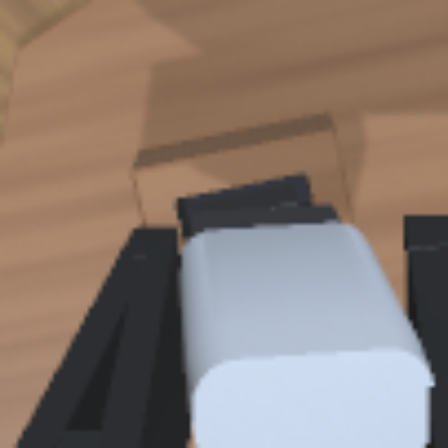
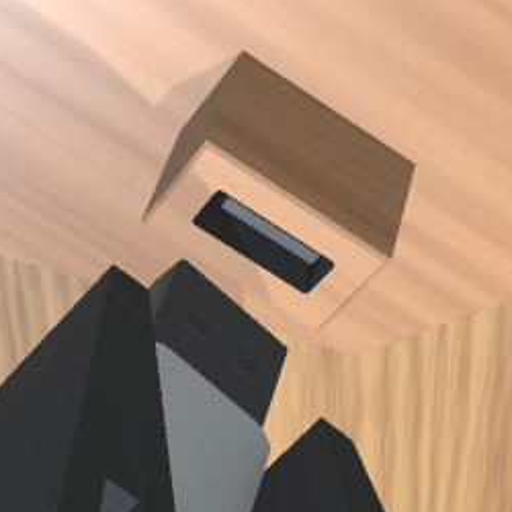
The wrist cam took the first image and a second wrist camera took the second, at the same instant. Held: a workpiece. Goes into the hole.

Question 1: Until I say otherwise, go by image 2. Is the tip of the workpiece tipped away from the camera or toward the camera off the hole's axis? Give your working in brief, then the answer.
Tip at (220, 316)
10 mm back along its center line: (190, 391)
If it were straight, that would be at (190, 399)
The difference has a component of 7.5 px toward the camera
At about 8.69 px/mm, that's 7.5 / 8.69 = 0.9 mm
Its back end leans asin(0.9 / 10) = 5° that way, so its tip points away from the camera
Answer: away
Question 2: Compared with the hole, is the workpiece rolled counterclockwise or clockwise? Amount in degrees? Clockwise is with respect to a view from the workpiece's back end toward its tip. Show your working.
Across its tip, its midline runs from (166, 269) to (272, 361)
Matched to the hole, that would run from (160, 276) to (279, 355)
So it's rolled about 9° clockwise
Answer: clockwise, 9°
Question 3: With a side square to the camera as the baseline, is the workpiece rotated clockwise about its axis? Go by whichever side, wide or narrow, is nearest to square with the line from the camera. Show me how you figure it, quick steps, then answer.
Across its tip, its midline runs from (166, 269) to (272, 361)
Square to the camera, that would run from (152, 289) to (287, 342)
So it's rolled about 24° clockwise
Answer: yes
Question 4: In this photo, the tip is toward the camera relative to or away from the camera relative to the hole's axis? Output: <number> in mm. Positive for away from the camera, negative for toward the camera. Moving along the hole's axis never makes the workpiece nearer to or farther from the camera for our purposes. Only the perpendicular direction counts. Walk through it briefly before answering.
Tip at (220, 316), hole at (263, 243)
Gap along the axis ≈ 11.2 mm
Pushed straight in, it lands at (250, 231)
Its miss has a component of 6.1 px toward the camera
Scale that way ≈ 8.62 px/mm
Offset = 6.1 / 8.62 = 0.7 mm
Answer: -0.7
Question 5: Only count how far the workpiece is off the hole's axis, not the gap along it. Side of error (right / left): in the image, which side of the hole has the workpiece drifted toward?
Left
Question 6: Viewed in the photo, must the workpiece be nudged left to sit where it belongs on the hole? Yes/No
No
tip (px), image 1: (264, 233)
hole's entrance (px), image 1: (246, 211)
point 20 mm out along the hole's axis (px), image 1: (245, 254)
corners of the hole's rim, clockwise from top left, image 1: (173, 199), (307, 172), (317, 223), (185, 250)
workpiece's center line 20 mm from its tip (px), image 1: (283, 300)
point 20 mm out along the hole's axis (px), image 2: (209, 401)
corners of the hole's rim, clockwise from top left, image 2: (218, 188), (337, 264), (306, 295), (190, 222)
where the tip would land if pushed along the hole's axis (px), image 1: (263, 210)
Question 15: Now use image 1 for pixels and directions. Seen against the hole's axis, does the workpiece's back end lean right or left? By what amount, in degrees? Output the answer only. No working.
right, 3°
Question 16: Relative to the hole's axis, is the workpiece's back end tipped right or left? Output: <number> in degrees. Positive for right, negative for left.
3
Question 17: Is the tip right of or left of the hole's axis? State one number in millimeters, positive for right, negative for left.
1.6
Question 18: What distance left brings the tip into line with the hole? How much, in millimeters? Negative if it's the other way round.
1.6
